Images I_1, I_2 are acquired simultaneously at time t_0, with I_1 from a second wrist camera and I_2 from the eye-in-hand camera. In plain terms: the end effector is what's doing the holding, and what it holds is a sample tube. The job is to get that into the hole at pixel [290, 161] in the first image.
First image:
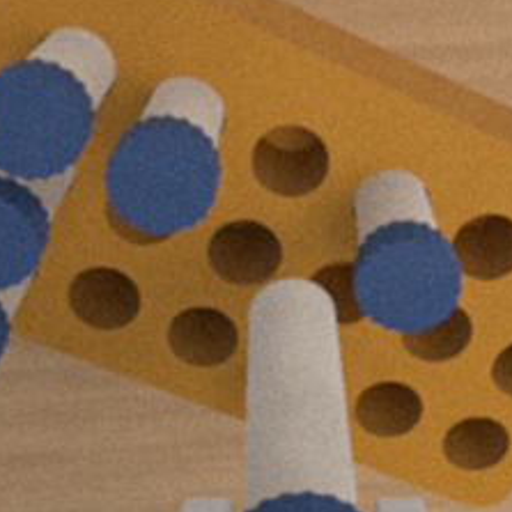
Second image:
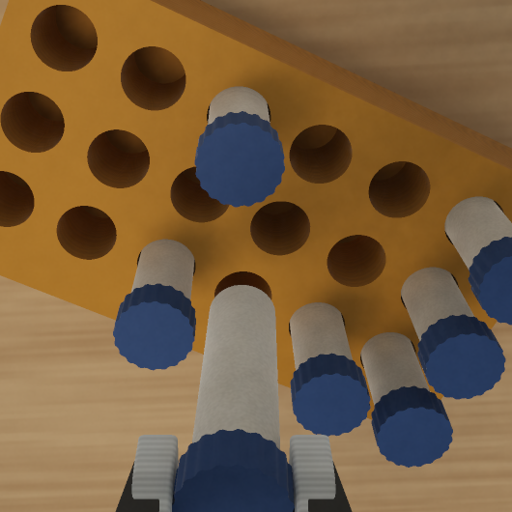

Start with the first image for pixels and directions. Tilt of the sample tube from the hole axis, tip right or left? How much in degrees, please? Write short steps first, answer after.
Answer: Tip at (291, 312)
30 mm back along its center line: (296, 419)
If it were straight, that would be at (289, 412)
The difference has a component of 6.9 px right
At about 6.39 px/mm, that's 6.9 / 6.39 = 1.1 mm
Its tail end leans asin(1.1 / 30) = 2° that way, so its tip points left
=> left, 2°

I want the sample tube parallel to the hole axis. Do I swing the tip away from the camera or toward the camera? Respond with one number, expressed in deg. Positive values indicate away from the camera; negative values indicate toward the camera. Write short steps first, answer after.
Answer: Tip at (291, 312)
30 mm back along its center line: (296, 419)
If it were straight, that would be at (289, 412)
The difference has a component of 6.7 px away from the camera
At about 5.21 px/mm, that's 6.7 / 5.21 = 1.3 mm
Its tail end leans asin(1.3 / 30) = 2° that way, so its tip points toward the camera
=> 2

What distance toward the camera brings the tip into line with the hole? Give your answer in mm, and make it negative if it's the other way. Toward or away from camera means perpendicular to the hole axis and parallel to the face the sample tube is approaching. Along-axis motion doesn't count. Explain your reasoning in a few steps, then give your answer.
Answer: The first image: tip at (291, 312), hole at (290, 161)
The second image: tip at (242, 312), hole at (243, 296)
Let g be the gap along the axis, d the offset away from the first image's camera, and s the offset to the right in the first image
s ≈ 1.1 mm
In the first image it looks 27.9 mm out along the axis: 0.37 g + 0.93 d - 0.01 s = 27.9
In the second image it looks 3.7 mm out along the axis: 0.51 g - 0.86 d - 0.05 s = 3.7
Solving: g = 34.7 mm, d = 16.2 mm
=> 16.2

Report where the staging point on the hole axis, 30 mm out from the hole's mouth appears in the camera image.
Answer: (288, 223)

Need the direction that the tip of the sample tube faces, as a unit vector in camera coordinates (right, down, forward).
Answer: [-0.03, -0.45, 0.89]

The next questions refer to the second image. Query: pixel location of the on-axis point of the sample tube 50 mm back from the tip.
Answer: (235, 455)

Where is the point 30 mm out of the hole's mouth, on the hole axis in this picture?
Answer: (244, 358)

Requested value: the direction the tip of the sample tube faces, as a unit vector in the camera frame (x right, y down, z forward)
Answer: [0.03, -0.35, 0.94]

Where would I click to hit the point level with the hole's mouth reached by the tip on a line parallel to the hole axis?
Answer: (241, 246)

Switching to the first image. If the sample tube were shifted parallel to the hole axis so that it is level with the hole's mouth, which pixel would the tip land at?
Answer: (293, 230)

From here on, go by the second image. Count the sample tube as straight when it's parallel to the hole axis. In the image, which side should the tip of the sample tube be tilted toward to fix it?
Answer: Left

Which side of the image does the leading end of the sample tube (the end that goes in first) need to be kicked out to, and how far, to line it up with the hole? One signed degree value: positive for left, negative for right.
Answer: 2°

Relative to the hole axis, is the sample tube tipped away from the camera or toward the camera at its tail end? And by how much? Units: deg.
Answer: toward, 3°

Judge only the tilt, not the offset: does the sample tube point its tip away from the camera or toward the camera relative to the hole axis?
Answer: away
